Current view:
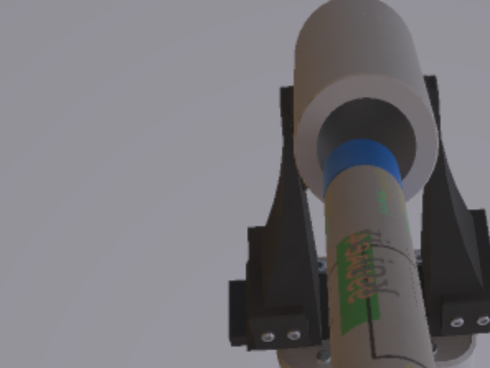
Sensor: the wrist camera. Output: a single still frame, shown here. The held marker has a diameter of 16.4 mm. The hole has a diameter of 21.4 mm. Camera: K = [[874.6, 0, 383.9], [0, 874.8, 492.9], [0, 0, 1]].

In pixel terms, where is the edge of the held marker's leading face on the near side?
[356, 141]

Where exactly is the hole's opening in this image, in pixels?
[366, 149]

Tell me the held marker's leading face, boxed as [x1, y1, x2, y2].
[327, 141, 394, 206]

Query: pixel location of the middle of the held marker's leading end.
[360, 174]

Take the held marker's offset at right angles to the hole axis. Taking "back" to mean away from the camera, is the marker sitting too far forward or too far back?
too far back

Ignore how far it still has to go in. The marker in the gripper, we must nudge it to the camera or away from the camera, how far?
To the camera, 4.7 mm.

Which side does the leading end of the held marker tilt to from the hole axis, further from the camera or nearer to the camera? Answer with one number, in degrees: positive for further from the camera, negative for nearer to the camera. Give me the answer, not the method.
0

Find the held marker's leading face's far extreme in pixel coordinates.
[364, 205]

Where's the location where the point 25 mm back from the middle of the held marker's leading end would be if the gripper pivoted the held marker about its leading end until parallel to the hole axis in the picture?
[367, 232]

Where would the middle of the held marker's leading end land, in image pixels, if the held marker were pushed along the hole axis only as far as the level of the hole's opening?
[360, 171]

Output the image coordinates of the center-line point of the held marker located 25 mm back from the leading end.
[367, 232]

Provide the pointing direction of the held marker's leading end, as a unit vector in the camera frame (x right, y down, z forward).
[-0.07, -0.70, 0.71]

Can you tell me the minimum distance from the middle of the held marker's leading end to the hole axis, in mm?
5.1
